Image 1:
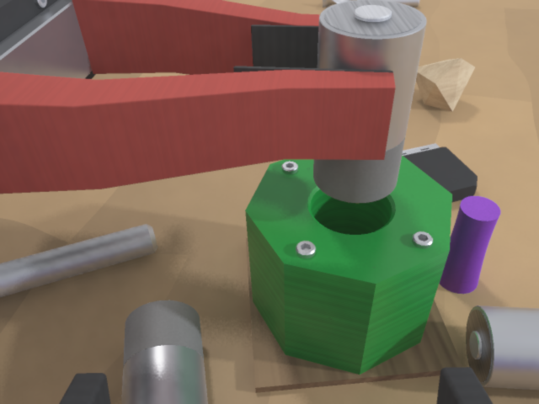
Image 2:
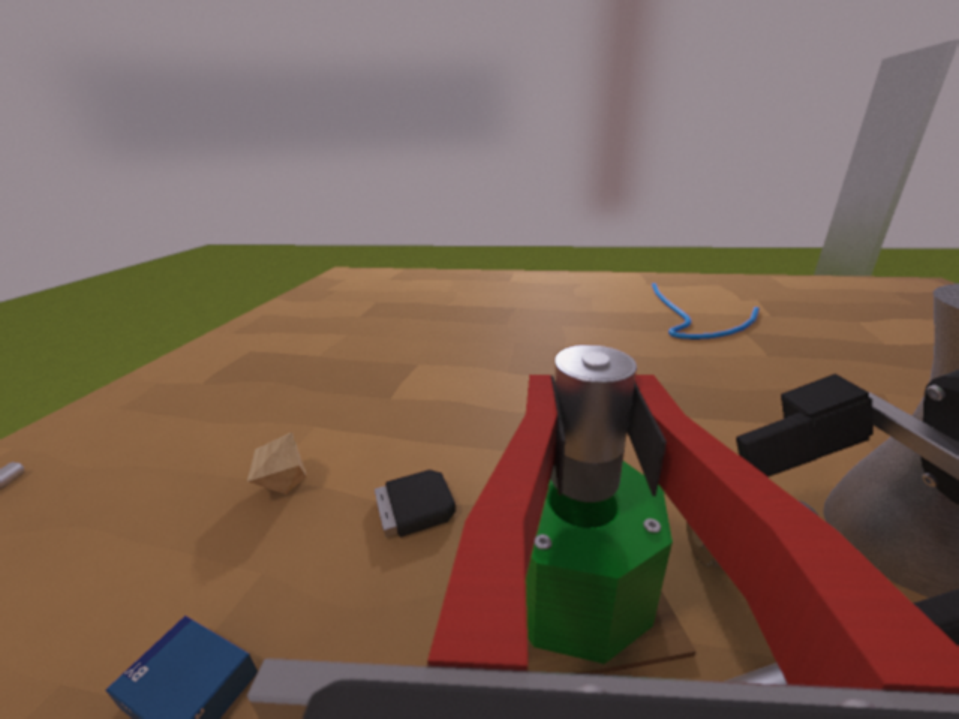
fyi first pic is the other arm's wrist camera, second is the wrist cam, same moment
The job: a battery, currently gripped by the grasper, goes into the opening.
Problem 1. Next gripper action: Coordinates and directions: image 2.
It's lined up and straight, so slide it straight in.
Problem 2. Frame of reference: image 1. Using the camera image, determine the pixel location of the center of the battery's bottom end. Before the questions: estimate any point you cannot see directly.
[354, 176]
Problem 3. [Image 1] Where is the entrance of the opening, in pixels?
[351, 204]
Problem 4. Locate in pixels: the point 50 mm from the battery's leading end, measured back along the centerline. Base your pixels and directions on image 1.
[372, 16]
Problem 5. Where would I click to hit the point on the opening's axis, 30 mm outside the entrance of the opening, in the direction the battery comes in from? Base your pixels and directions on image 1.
[359, 125]
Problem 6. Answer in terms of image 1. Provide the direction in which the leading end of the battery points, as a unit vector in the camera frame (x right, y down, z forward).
[0.03, 0.75, 0.66]
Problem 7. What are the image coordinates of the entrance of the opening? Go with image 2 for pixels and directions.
[583, 499]
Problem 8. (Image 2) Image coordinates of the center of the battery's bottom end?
[584, 477]
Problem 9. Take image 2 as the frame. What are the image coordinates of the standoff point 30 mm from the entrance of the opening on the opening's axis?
[588, 437]
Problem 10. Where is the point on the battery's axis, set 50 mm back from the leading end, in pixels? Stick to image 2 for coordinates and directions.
[595, 361]
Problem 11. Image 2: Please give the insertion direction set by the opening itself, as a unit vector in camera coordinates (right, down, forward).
[0.04, 0.89, 0.45]
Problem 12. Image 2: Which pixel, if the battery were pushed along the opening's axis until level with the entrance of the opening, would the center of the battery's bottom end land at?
[582, 499]
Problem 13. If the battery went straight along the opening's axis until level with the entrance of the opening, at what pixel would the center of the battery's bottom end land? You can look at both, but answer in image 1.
[351, 203]
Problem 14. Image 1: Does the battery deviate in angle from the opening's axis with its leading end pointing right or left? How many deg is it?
0.0°
